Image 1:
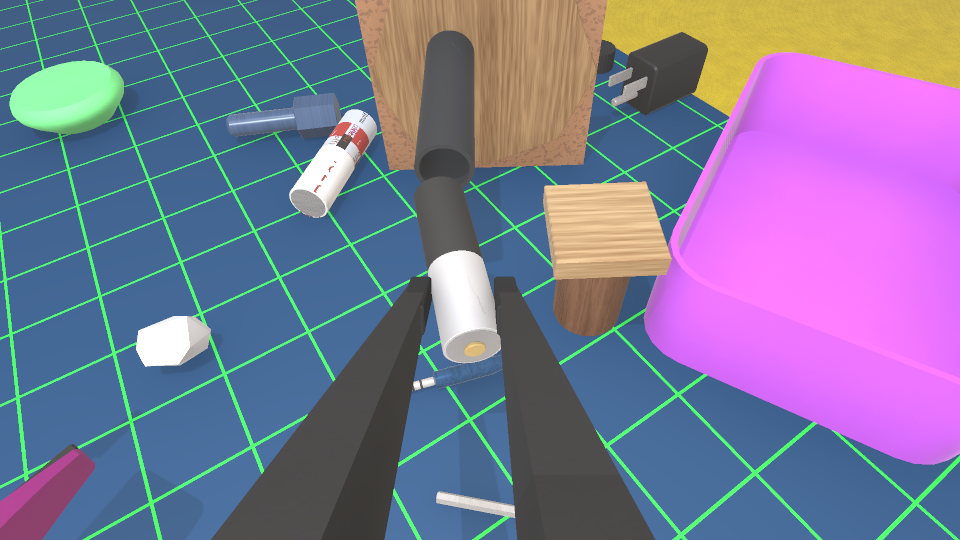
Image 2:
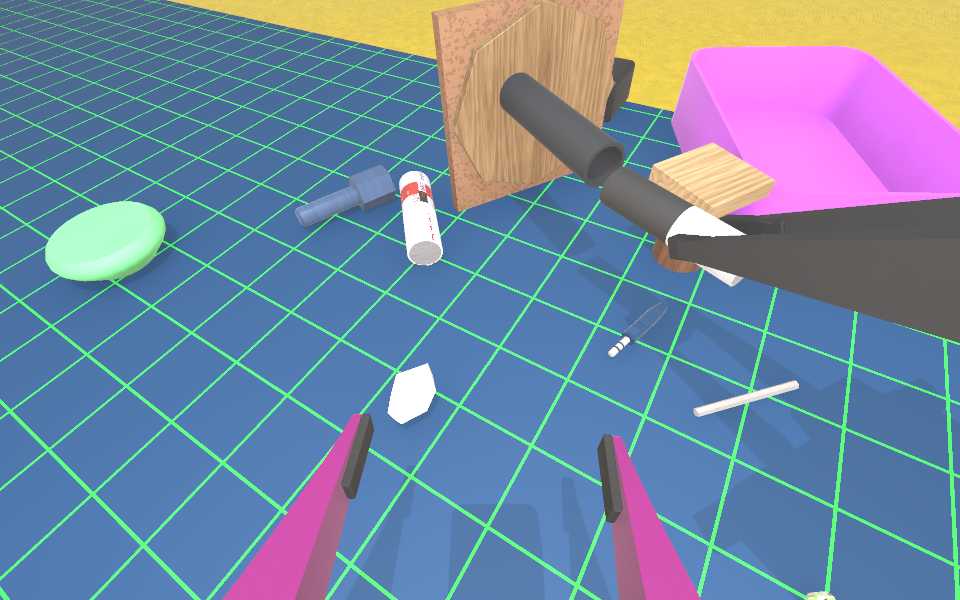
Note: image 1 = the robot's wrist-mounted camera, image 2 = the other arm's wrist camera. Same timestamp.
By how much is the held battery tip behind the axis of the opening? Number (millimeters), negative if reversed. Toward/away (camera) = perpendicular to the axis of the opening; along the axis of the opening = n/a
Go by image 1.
3.6

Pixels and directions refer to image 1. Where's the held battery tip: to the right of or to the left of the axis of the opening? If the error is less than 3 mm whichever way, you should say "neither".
neither

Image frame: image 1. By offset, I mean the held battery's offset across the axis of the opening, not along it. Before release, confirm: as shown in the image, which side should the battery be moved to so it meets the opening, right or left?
Right

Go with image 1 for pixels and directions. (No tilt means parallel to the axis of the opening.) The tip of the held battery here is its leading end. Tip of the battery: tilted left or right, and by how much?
Left by 11°

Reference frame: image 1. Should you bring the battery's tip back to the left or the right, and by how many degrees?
The right, 11°

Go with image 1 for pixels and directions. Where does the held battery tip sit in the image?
(438,195)

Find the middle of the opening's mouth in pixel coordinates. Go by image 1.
(444,168)

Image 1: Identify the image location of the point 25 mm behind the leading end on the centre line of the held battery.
(450,245)

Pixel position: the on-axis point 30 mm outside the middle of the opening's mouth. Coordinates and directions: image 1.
(441,227)

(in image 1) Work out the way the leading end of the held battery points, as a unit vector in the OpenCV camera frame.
[-0.21, -0.76, 0.62]

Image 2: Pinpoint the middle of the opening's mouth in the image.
(604,165)

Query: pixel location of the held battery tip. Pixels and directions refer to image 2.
(613,185)

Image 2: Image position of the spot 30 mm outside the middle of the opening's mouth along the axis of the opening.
(648,201)

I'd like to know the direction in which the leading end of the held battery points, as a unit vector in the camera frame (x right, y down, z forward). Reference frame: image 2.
[-0.61, -0.60, 0.52]

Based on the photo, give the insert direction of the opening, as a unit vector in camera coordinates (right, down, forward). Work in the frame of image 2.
[-0.44, -0.68, 0.59]

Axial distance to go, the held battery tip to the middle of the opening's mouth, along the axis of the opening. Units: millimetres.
10.6 mm

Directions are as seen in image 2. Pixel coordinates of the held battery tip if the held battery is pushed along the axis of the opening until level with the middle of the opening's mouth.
(599,173)

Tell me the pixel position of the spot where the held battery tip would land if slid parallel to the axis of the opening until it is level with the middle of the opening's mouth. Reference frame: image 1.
(439,176)

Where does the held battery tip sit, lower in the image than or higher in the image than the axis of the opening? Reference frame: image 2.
lower
